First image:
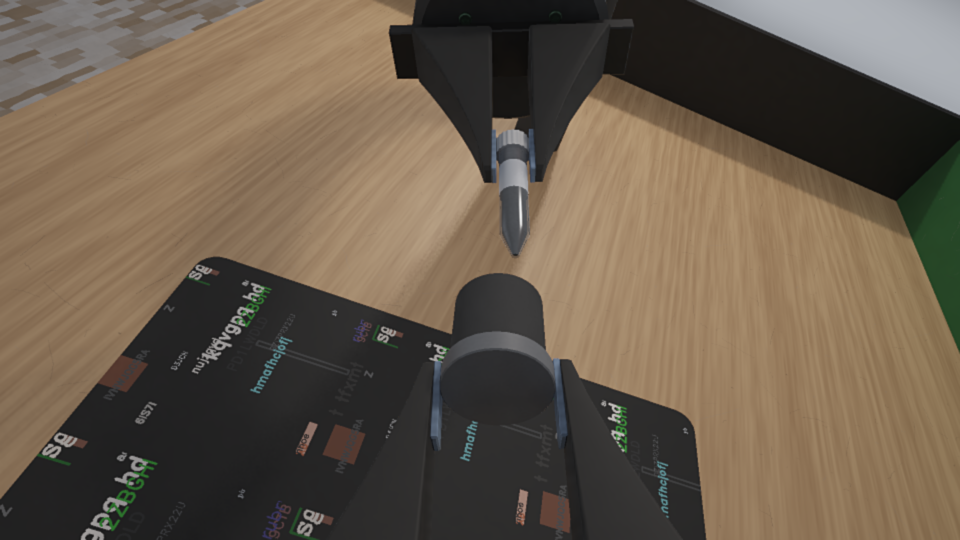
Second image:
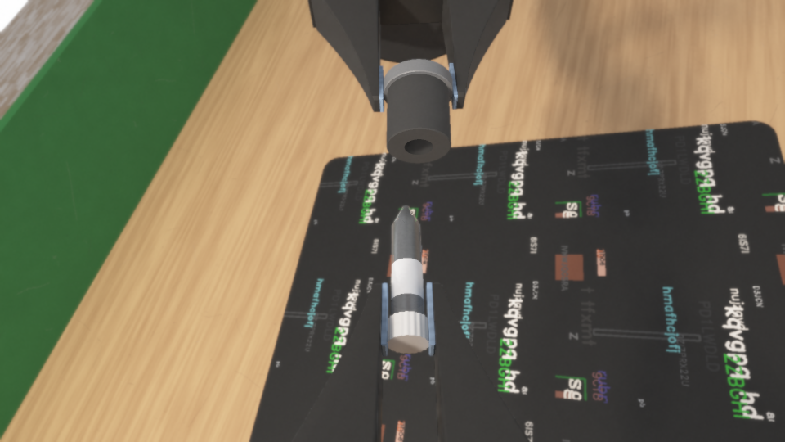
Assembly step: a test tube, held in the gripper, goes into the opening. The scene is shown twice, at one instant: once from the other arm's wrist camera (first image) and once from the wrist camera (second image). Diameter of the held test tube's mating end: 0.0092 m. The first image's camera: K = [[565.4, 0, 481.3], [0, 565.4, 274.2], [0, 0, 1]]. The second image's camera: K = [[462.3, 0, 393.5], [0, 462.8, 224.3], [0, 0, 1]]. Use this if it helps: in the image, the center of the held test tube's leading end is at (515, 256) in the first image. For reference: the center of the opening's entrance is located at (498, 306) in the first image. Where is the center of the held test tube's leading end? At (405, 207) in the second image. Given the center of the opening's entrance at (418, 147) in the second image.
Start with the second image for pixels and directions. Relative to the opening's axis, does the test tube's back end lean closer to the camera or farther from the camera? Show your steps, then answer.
If it were straight, the test tube would be seen about 65° from end-on
It's seen about 48° from end-on
Its back end leans 65 - 48 = 17° closer to the camera, so its tip points farther from the camera
Answer: closer
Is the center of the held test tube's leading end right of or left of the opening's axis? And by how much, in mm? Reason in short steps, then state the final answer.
Tip at (405, 207), opening at (418, 147)
Gap along the axis ≈ 23.0 mm
Pushed straight in, it lands at (405, 148)
Its miss has a component of 12.8 px left
Scale that way ≈ 2.84 px/mm
Offset = 12.8 / 2.84 = 4.5 mm
Answer: left, 4.5 mm
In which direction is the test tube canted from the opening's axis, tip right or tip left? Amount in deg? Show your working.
Tip at (405, 207)
30 mm back along its center line: (407, 284)
If it were straight, that would be at (406, 296)
The difference has a component of 1.7 px right
At about 3.33 px/mm, that's 1.7 / 3.33 = 0.5 mm
Its back end leans asin(0.5 / 30) = 1° that way, so its tip points left
Answer: left, 1°
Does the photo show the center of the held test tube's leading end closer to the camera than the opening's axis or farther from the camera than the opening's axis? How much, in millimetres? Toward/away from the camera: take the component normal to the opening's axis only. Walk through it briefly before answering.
The second image: tip at (405, 207), opening at (418, 147)
The first image: tip at (515, 256), opening at (498, 306)
Let g be the gap along the axis, d the offset away from the second image's camera, and s the offset to the right in the second image
s ≈ -4.5 mm
In the second image it looks 19.7 mm out along the axis: 0.85 g + 0.53 d + 0.01 s = 19.7
In the first image it looks 14.8 mm out along the axis: 0.66 g - 0.75 d - 0.01 s = 14.8
Solving: g = 22.9 mm, d = 0.5 mm
Answer: farther, 0.5 mm
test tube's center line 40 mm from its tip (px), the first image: (512, 160)
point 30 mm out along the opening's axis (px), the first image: (500, 240)
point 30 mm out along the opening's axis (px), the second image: (419, 226)
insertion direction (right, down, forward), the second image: [0.01, -0.92, 0.39]
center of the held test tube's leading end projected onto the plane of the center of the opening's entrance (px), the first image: (516, 308)
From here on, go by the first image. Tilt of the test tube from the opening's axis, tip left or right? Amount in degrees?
right, 1°
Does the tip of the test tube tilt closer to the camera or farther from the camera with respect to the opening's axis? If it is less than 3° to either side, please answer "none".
farther
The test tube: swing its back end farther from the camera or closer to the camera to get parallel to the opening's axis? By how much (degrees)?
farther, 17°
